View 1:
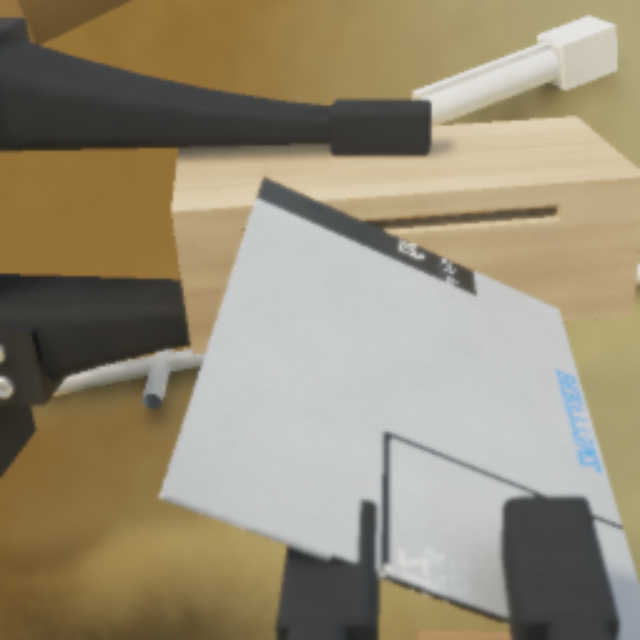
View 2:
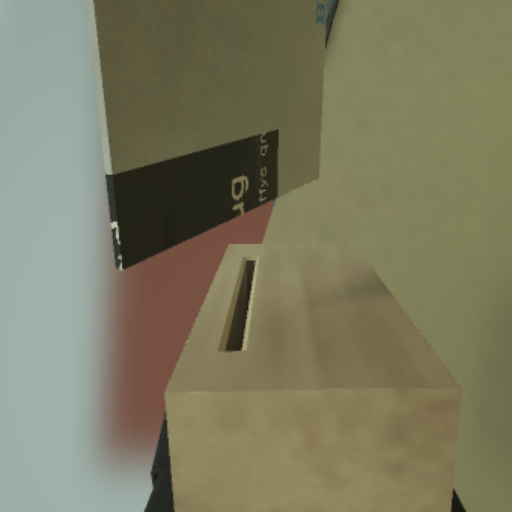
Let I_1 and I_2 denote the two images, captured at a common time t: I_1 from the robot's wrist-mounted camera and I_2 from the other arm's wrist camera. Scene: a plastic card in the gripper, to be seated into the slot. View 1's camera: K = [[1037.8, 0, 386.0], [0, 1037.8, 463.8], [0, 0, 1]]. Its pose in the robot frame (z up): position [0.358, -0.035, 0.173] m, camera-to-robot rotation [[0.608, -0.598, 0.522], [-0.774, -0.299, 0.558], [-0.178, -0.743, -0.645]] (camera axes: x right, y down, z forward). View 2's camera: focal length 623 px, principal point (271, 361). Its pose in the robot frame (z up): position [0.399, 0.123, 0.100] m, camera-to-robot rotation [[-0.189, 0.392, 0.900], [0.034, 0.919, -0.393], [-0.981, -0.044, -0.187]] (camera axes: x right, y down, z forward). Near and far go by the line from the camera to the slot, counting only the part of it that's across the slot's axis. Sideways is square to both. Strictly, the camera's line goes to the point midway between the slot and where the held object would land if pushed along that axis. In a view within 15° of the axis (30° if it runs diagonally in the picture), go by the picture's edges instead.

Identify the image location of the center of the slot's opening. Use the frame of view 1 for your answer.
(403, 224)
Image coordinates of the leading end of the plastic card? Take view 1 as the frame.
(415, 246)
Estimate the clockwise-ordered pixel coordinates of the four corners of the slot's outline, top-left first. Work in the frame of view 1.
(247, 231), (555, 207), (554, 218), (248, 241)
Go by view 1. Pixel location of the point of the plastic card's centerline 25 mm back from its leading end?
(417, 314)
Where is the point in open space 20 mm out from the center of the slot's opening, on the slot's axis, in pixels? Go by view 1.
(422, 266)
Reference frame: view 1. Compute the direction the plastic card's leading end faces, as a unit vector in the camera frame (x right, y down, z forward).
[0.01, -0.56, 0.83]
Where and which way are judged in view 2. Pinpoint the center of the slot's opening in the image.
(244, 290)
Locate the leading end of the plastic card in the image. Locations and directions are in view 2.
(241, 214)
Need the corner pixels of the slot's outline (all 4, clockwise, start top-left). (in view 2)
(246, 257), (255, 257), (241, 347), (224, 348)
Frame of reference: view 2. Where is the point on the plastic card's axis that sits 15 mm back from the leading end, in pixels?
(240, 101)
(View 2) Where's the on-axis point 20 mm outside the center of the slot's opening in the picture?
(239, 148)
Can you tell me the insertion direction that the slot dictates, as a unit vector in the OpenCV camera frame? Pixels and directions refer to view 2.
[0.02, 0.94, 0.34]
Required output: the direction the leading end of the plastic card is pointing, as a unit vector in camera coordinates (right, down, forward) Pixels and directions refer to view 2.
[-0.01, 0.88, 0.47]
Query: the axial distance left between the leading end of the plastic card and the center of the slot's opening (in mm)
11
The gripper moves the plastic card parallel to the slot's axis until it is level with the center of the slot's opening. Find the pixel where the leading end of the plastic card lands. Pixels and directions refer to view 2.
(244, 290)
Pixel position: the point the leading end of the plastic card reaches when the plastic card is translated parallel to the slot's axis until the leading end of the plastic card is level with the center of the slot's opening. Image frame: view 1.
(405, 224)
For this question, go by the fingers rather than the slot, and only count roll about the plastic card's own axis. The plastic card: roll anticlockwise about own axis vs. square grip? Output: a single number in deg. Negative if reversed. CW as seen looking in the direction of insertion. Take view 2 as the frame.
-27
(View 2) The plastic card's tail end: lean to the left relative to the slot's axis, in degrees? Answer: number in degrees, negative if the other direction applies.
-1
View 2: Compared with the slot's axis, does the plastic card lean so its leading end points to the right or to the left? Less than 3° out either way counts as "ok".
ok
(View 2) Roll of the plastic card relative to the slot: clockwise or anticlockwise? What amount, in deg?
27° clockwise
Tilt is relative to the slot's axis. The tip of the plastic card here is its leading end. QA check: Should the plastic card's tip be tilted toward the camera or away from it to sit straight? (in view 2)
The tip should be tilted 9° toward the camera.
